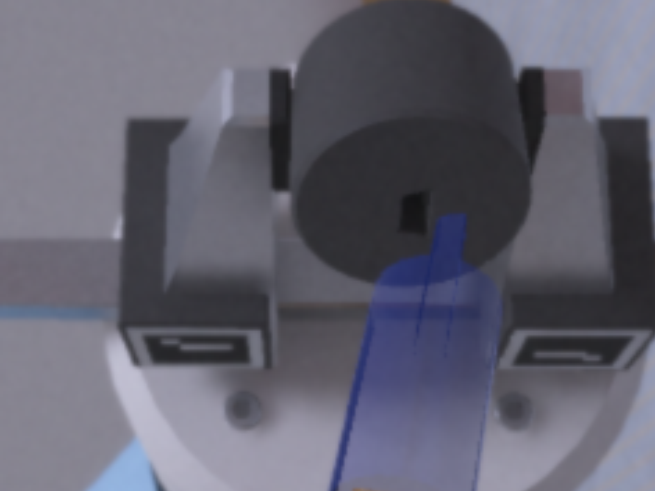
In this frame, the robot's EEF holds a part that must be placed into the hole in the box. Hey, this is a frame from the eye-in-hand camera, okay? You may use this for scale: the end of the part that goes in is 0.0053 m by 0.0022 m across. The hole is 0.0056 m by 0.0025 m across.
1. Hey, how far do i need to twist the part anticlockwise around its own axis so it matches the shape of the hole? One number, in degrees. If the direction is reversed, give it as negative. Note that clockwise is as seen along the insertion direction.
0
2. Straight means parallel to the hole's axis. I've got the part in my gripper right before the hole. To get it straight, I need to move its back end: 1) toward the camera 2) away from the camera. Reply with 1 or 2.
2
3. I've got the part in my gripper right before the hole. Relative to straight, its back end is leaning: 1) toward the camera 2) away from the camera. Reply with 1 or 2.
1
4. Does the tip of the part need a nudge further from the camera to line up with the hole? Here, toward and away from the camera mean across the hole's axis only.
Yes
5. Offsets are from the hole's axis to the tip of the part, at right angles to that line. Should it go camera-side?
No.
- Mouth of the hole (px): (414, 214)
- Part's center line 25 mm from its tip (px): (404, 483)
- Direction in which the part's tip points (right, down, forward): [0.22, -0.75, 0.62]
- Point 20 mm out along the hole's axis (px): (427, 389)
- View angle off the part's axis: 43°
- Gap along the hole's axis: 10.2 mm
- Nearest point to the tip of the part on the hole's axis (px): (420, 299)
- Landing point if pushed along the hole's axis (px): (443, 146)
